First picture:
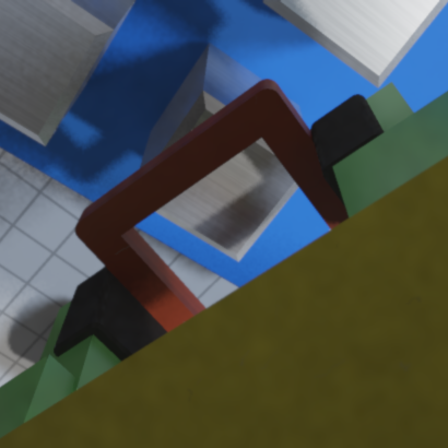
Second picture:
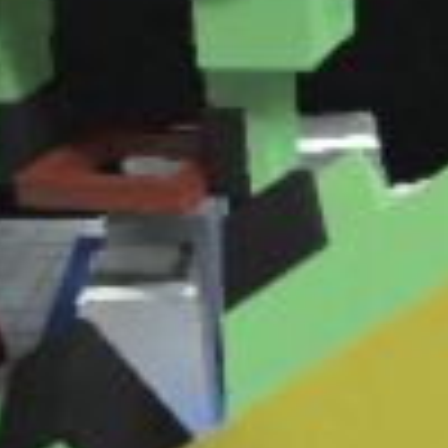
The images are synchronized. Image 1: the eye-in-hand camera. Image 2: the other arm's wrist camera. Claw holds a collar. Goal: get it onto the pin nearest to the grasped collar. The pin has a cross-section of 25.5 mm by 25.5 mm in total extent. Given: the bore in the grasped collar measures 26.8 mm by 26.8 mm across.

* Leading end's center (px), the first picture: (242, 236)
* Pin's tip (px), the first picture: (221, 186)
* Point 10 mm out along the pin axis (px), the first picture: (221, 209)
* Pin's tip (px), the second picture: (141, 264)
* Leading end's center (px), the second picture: (139, 179)
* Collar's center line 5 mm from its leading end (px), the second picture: (136, 156)
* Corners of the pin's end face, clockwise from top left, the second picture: (99, 248), (193, 242), (187, 282), (86, 288)
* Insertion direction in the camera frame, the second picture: [0.09, 0.87, 0.48]
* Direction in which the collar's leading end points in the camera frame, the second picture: [0.09, 0.88, 0.46]
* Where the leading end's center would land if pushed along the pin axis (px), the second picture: (150, 269)
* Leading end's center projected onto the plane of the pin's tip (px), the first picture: (241, 185)

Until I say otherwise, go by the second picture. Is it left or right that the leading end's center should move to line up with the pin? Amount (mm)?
Left, 1.7 mm

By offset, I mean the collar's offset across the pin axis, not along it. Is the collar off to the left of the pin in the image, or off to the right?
It's off to the right.

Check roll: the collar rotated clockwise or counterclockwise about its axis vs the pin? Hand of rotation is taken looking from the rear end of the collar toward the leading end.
Clockwise

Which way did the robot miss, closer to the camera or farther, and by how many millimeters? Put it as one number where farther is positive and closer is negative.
-3.2 mm

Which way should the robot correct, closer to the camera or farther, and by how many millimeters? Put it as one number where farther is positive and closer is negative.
+3.2 mm

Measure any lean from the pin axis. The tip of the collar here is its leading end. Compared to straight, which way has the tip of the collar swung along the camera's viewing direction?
Toward the camera

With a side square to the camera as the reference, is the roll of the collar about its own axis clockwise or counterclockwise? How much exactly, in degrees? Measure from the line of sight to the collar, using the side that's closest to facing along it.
Clockwise, 27°
